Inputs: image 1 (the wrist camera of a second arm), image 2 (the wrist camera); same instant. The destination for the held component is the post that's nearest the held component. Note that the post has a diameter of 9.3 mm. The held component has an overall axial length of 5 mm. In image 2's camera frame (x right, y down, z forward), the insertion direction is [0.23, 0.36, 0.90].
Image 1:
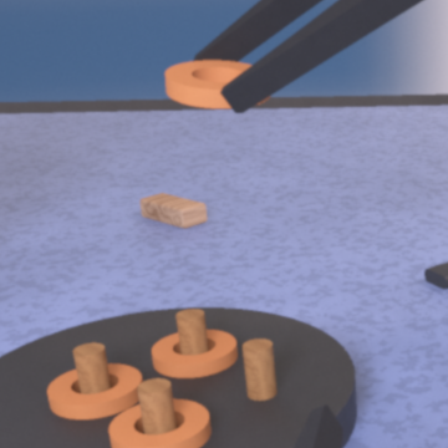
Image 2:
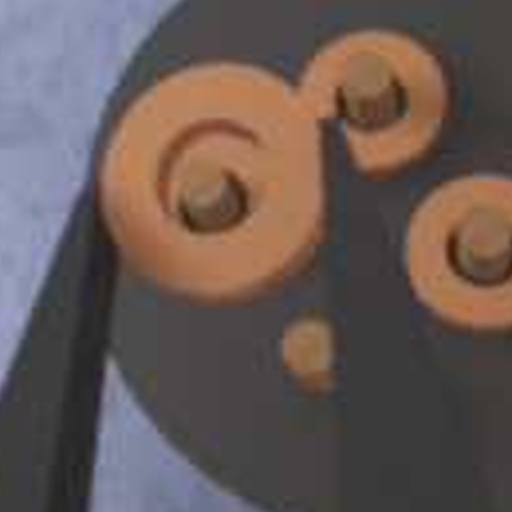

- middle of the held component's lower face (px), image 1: [219, 93]
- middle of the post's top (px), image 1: [257, 345]
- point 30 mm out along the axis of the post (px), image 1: [248, 255]
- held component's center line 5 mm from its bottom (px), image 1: [218, 75]
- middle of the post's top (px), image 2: [308, 346]
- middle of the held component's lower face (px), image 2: [224, 186]
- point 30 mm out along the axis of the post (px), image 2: [284, 306]
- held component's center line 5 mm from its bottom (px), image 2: [211, 176]
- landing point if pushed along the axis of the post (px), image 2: [305, 326]
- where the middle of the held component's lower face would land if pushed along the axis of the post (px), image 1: [245, 347]

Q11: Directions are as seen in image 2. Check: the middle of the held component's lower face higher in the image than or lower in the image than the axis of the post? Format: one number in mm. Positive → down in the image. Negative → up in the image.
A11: -4

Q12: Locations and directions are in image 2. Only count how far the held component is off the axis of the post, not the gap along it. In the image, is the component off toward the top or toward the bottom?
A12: Top

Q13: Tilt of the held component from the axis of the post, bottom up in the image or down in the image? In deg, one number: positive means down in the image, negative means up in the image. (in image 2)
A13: -3

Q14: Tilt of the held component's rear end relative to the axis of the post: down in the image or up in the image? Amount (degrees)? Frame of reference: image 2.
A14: down, 3 degrees

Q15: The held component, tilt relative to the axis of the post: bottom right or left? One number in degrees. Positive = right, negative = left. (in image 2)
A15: 8

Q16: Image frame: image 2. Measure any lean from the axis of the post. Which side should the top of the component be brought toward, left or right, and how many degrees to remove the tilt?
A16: Right, 8°

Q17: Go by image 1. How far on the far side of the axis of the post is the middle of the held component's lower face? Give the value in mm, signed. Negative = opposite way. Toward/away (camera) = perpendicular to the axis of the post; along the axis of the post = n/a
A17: -1
